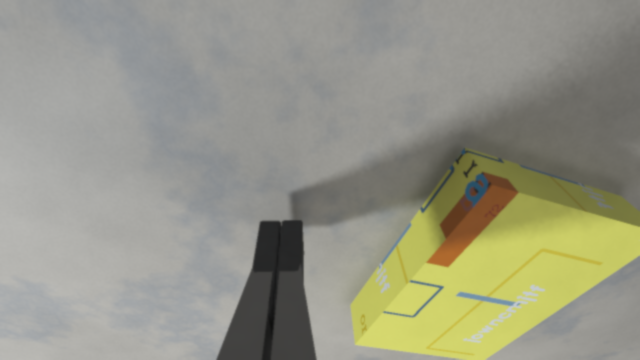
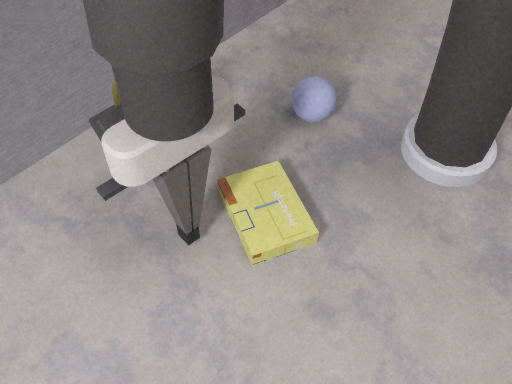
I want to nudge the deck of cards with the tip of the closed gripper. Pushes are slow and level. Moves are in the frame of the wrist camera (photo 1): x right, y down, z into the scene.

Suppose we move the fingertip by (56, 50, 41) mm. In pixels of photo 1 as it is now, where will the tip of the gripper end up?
(417, 332)

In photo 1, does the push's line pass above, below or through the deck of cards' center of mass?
Below it

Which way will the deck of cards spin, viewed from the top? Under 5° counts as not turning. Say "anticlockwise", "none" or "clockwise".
anticlockwise

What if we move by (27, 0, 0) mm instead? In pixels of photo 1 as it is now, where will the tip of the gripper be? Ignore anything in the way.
(367, 237)

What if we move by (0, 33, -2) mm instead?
(283, 342)
